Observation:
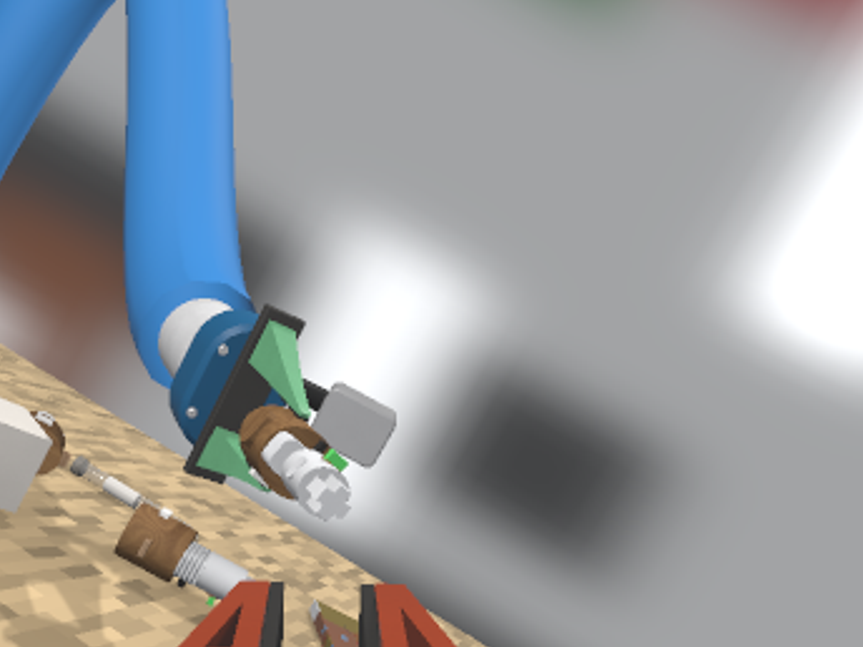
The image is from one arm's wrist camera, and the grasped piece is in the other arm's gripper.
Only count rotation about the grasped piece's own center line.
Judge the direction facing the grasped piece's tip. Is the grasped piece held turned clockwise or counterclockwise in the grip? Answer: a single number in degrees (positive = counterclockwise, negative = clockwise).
-17.1

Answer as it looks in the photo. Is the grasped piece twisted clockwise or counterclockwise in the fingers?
Clockwise

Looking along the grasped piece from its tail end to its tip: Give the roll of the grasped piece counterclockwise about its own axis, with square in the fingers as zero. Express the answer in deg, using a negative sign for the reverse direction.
+17.1

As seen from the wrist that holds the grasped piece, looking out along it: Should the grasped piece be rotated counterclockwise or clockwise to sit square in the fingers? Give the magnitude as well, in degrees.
17.1° clockwise
